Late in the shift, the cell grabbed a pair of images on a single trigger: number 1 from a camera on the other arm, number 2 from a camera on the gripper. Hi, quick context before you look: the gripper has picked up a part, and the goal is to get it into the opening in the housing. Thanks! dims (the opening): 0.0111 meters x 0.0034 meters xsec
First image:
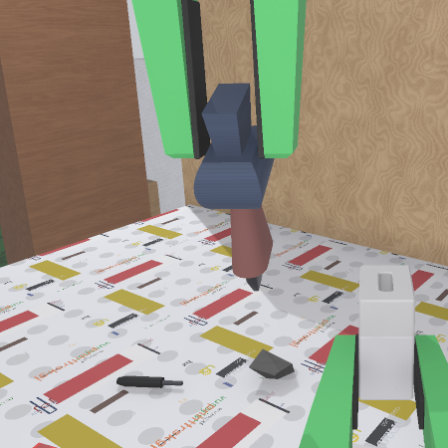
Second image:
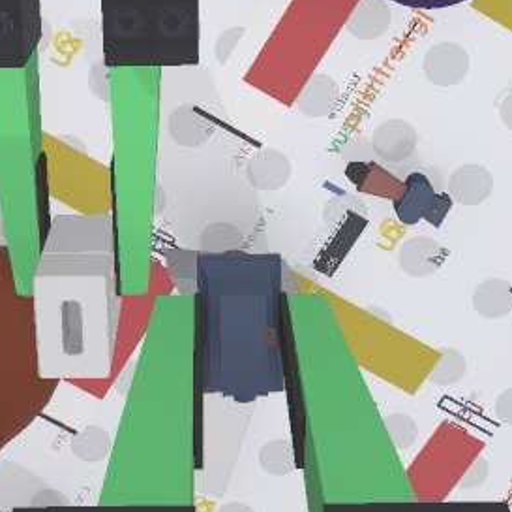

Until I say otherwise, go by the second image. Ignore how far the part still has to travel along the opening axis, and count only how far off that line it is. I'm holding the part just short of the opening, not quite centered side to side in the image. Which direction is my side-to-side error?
Rightward.

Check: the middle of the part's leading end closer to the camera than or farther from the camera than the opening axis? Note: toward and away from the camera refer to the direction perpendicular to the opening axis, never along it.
closer

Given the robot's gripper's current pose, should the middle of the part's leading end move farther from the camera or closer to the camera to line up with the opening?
farther

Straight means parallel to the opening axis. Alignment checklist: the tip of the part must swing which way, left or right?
left

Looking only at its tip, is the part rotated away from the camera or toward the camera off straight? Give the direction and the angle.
Away from the camera, 18.8°

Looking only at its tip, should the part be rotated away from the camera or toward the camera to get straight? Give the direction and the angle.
Toward the camera, 18.8°

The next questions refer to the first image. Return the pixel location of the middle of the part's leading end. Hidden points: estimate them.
(257,283)

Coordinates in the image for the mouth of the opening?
(386,281)

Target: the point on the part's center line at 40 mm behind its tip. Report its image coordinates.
(232,128)

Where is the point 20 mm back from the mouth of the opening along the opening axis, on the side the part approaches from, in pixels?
(386,205)

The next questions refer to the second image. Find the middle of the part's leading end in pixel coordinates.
(233,284)

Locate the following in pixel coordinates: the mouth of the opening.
(71,329)

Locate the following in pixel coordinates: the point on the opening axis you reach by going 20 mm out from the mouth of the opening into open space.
(55,393)

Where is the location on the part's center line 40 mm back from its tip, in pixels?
(242,335)

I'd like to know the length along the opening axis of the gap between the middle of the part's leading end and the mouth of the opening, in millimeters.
4.7 mm

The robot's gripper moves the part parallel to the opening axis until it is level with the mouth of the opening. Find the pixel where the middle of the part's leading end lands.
(232,272)

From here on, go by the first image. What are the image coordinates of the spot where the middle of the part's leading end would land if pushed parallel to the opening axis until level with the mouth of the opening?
(258,301)
